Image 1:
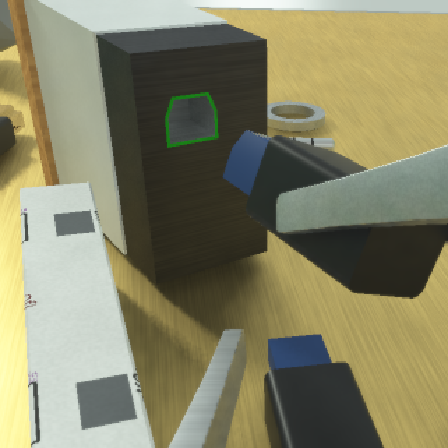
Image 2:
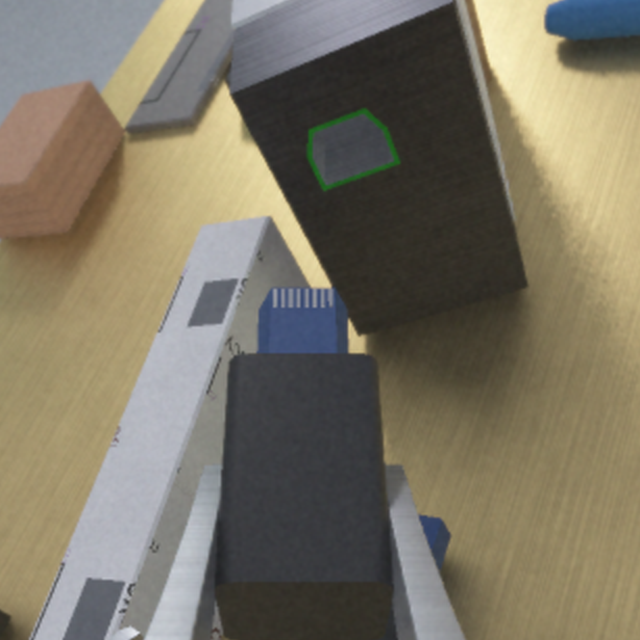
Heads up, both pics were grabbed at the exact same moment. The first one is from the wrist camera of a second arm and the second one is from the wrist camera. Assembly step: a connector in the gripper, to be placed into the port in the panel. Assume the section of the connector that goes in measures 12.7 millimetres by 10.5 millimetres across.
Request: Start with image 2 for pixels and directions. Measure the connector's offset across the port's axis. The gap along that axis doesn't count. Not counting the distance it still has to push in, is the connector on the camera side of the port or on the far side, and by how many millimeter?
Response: On the camera side, 3 mm.
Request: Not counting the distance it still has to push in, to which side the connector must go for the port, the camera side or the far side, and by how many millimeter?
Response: To the far side, 3 mm.
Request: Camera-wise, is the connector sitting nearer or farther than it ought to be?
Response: nearer
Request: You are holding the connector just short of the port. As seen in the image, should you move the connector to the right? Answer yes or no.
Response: Yes
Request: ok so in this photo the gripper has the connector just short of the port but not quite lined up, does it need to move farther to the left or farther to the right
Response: farther to the right
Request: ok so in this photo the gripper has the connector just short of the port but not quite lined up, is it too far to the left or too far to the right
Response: too far to the left
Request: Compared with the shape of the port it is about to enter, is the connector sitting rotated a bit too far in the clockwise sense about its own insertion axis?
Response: Yes
